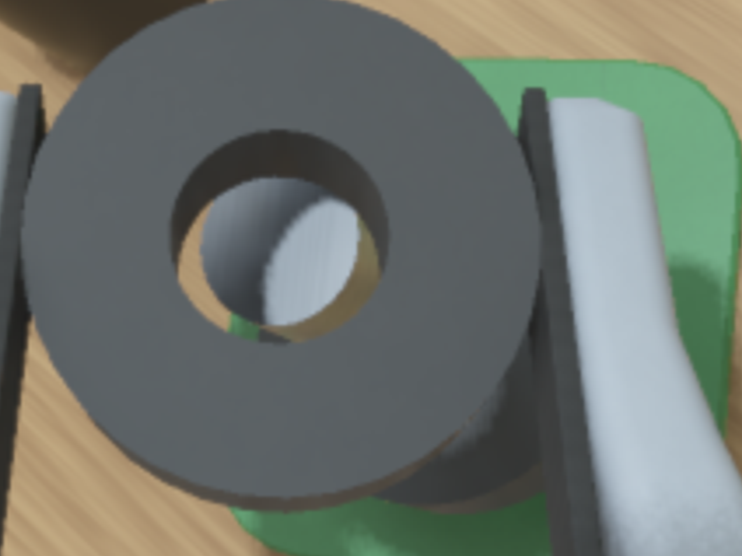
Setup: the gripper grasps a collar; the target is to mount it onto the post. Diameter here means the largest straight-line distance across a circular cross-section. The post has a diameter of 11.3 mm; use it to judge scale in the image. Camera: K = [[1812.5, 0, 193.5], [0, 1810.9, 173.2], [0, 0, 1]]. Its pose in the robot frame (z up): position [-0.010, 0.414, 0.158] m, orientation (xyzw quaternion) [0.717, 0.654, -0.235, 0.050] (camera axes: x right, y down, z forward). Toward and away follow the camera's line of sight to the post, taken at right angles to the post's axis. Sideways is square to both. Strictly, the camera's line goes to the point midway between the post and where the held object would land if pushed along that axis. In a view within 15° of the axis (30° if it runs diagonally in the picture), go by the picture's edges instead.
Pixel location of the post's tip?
(277, 242)
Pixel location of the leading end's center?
(278, 274)
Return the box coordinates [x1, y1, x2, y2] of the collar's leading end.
[44, 51, 516, 513]
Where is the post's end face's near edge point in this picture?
(347, 279)
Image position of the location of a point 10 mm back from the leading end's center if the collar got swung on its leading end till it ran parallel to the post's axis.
(216, 242)
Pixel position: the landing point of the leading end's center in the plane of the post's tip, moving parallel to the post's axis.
(308, 289)
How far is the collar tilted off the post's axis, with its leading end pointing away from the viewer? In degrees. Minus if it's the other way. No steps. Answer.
18.2
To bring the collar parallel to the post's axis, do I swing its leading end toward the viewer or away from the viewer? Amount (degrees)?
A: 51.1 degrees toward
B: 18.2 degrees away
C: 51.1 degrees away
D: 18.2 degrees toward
D
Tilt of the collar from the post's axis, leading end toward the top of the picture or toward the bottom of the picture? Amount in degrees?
11.2 degrees down
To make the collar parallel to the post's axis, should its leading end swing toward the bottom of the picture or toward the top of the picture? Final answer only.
Up
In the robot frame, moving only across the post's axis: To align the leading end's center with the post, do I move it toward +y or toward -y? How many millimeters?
2.0 mm -y
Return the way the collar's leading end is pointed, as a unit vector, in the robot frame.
[-0.01, -0.36, -0.93]
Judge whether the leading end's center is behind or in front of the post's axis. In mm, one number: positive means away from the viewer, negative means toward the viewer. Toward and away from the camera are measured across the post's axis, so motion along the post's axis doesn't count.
-3.6
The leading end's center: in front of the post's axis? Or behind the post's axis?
In front
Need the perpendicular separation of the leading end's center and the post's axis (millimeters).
4.0
